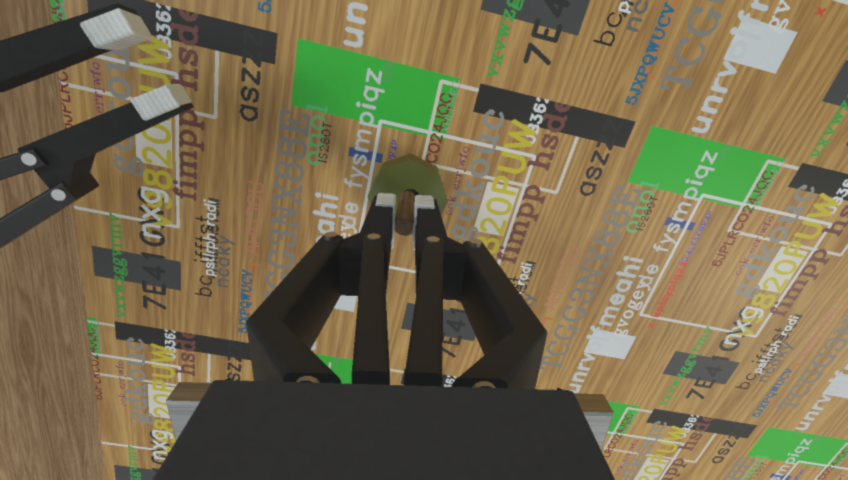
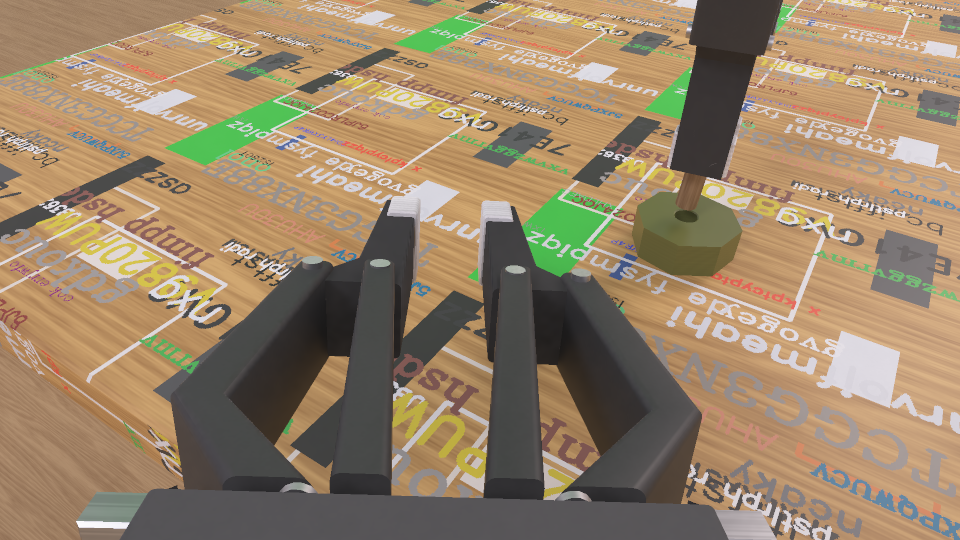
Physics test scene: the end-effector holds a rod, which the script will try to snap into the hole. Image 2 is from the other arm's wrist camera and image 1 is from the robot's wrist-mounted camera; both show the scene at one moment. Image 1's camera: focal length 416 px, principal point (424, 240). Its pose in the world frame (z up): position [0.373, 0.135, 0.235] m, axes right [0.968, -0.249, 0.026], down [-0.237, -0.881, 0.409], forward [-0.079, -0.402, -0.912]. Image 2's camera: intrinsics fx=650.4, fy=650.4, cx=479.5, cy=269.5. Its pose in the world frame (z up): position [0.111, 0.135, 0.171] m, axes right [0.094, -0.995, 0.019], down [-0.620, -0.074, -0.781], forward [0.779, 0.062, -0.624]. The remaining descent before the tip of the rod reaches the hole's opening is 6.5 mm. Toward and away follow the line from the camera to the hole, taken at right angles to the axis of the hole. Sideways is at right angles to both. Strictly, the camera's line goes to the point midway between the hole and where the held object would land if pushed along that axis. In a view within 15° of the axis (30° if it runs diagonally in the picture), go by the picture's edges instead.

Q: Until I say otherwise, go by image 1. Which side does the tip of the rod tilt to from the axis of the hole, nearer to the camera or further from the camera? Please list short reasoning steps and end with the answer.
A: Tip at (407, 199)
30 mm back along its center line: (404, 222)
If it were straight, that would be at (407, 219)
The difference has a component of 3.3 px further from the camera
At about 1.97 px/mm, that's 3.3 / 1.97 = 1.7 mm
Its rear end leans asin(1.7 / 30) = 3° that way, so its tip points nearer to the camera
Answer: nearer
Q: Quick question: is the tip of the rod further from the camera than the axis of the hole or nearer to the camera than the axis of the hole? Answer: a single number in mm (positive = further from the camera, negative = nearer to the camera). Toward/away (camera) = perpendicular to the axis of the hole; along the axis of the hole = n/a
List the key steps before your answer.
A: Image 1: tip at (407, 199), hole at (410, 197)
Image 2: tip at (686, 204), hole at (686, 215)
Let g be the gap along the axis, d the offset away from image 1's camera, and s the offset to the right in image 1
s ≈ -1.6 mm
In image 1 it looks 0.8 mm out along the axis: 0.31 g + 0.95 d + 0.01 s = 0.8
In image 2 it looks 4.7 mm out along the axis: 0.85 g + 0.52 s = 4.7
Solving: g = 6.5 mm, d = -1.3 mm
Answer: -1.3
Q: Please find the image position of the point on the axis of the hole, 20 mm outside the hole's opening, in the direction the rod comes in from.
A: (410, 209)
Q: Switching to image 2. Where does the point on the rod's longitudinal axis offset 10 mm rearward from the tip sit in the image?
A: (692, 184)
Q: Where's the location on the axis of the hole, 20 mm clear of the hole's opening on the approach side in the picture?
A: (696, 175)
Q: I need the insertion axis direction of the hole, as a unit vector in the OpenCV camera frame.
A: [-0.02, 0.78, 0.62]
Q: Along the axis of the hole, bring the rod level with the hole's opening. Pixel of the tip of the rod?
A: (682, 216)
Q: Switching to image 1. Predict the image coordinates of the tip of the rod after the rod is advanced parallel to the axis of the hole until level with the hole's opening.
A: (407, 195)
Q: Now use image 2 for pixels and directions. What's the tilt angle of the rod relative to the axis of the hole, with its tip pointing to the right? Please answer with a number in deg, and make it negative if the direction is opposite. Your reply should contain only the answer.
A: -3
